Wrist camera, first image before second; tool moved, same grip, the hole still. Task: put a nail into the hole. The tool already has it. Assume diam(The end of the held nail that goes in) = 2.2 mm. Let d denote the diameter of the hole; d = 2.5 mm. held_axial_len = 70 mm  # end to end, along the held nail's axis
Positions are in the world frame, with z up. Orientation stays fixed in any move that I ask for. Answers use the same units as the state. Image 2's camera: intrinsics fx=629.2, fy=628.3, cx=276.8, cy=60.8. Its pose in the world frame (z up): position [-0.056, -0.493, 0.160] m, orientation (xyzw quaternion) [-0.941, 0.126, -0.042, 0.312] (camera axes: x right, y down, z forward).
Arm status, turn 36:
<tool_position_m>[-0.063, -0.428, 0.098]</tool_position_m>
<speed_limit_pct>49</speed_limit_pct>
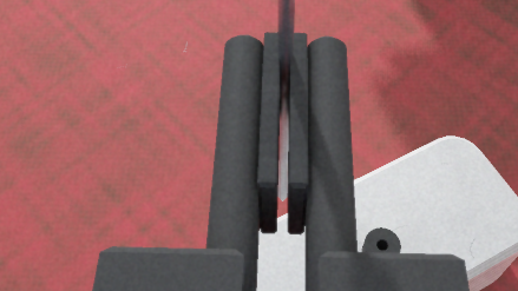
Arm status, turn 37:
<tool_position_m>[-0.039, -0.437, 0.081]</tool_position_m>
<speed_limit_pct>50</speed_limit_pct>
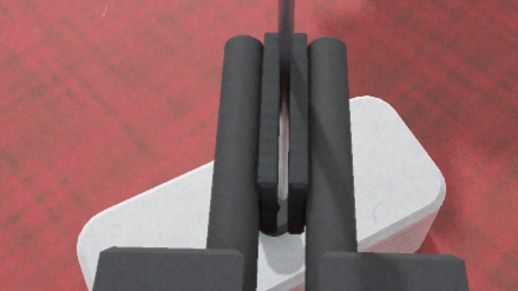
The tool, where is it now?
[-0.039, -0.437, 0.081]
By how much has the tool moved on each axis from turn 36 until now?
[0.024, -0.009, -0.017]
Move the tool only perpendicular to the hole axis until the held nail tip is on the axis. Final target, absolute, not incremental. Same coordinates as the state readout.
[-0.040, -0.435, 0.081]
